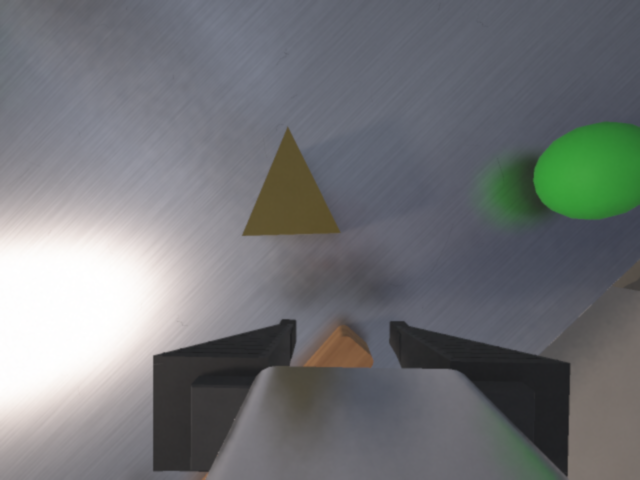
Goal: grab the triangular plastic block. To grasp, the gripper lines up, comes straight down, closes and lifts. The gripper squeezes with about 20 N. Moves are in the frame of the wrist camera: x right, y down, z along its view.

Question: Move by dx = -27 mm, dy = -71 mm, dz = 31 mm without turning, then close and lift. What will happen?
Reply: It's held firmly, and lifts cleanly.
